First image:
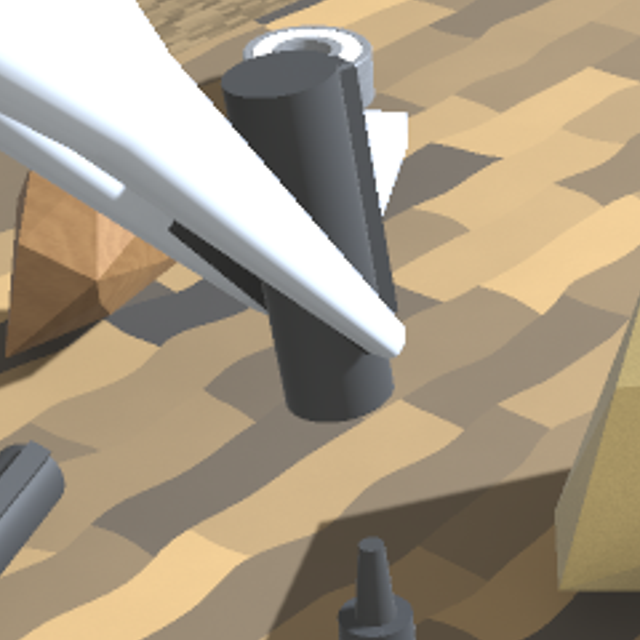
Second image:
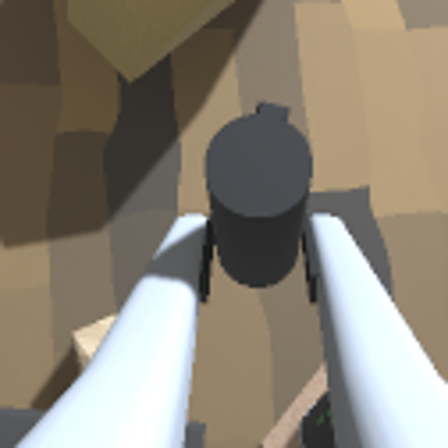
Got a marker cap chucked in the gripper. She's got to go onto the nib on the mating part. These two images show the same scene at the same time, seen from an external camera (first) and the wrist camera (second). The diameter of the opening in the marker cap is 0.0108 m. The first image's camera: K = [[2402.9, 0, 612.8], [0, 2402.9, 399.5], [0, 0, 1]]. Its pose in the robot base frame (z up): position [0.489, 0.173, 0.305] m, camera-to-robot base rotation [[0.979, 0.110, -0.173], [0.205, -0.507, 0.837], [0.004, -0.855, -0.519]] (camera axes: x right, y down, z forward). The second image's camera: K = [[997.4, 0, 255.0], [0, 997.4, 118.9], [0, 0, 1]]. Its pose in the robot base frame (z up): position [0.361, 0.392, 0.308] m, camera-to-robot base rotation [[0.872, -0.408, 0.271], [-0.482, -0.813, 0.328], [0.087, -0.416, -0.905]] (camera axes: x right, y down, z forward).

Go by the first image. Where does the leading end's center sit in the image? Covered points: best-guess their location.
[340, 395]
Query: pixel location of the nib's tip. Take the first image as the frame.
[371, 544]
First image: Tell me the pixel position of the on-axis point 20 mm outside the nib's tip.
[363, 401]
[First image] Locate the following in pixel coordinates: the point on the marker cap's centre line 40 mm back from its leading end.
[287, 117]
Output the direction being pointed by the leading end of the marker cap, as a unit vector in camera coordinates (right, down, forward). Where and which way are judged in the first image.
[0.10, 0.85, 0.51]
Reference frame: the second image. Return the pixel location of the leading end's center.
[257, 247]
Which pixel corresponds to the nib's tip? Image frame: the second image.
[416, 370]
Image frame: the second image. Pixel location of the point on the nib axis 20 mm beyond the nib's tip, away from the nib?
[447, 345]
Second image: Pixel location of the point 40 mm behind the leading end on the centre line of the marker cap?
[258, 178]
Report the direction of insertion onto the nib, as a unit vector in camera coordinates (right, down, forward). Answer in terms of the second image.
[-0.09, 0.42, 0.91]
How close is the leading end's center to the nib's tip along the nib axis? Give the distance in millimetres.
0.8 mm
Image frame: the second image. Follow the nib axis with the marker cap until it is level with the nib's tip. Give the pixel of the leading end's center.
[257, 249]
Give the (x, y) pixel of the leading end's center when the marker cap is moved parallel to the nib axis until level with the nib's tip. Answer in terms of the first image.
[340, 400]
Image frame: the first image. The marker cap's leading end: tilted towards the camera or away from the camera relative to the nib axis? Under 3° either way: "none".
none
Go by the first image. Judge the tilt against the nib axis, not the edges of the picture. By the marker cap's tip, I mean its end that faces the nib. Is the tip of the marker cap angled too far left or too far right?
Too far right
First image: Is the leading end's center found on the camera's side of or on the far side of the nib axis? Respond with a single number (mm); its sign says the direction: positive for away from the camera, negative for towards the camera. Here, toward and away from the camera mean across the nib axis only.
33.7
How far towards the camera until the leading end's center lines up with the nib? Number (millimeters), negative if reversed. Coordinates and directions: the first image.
33.7
